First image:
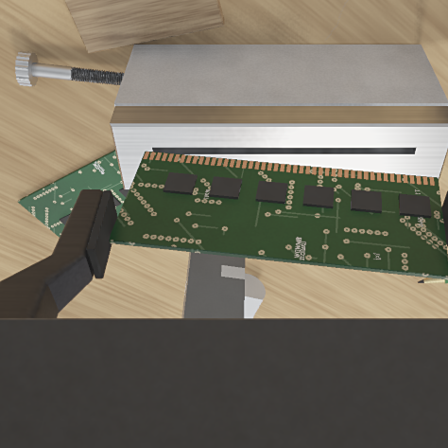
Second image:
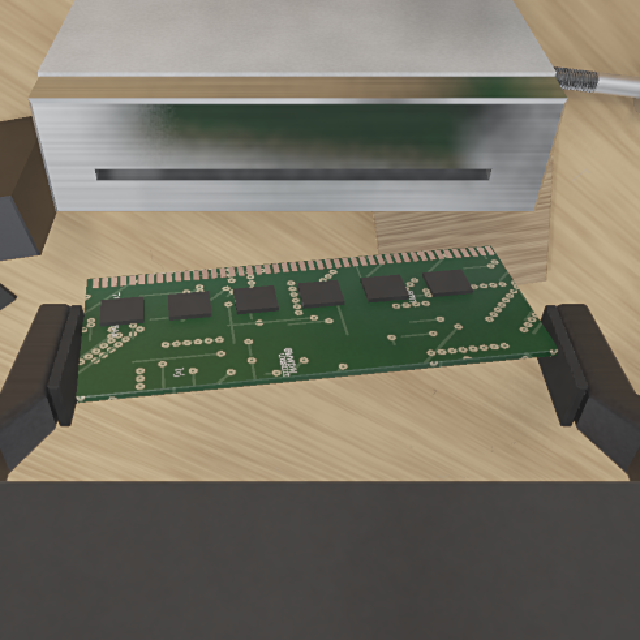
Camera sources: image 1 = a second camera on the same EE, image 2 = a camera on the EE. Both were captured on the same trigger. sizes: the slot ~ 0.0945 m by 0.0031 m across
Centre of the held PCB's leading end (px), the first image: x=287, y=165
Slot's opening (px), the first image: x=284, y=151
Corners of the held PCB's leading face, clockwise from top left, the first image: x=152, y=151, x=430, y=176, x=429, y=180, x=152, y=155
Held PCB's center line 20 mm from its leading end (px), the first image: x=281, y=210
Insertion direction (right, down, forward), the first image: [0.00, -0.70, 0.72]
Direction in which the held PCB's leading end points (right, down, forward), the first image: [0.14, -0.74, 0.66]
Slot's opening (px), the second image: x=293, y=174
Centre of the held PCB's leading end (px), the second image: x=294, y=264
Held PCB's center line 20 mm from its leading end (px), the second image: x=309, y=317
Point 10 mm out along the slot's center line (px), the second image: x=293, y=198
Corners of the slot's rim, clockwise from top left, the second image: x=98, y=169, x=487, y=169, x=485, y=180, x=100, y=180
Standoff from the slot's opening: 21 mm
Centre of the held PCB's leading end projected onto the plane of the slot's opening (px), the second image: x=293, y=210
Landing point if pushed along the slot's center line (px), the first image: x=284, y=126

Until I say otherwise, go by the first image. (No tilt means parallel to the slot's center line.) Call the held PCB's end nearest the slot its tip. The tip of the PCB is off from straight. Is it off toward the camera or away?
toward

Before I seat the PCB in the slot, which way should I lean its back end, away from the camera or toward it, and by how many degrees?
Toward the camera, by 3 degrees.

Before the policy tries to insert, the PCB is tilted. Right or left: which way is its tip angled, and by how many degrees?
Right, 8 degrees

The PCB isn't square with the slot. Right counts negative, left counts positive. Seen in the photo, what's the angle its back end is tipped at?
8°

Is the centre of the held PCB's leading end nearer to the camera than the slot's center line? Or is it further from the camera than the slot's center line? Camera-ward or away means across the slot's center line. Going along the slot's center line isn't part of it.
Nearer

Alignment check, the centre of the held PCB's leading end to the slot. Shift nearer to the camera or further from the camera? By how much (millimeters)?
10 mm further

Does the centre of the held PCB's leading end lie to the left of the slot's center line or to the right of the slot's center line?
Right

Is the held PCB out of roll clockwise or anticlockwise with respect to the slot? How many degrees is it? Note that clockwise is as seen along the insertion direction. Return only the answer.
0 degrees

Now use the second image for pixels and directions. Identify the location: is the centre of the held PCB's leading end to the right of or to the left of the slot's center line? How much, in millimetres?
0 mm
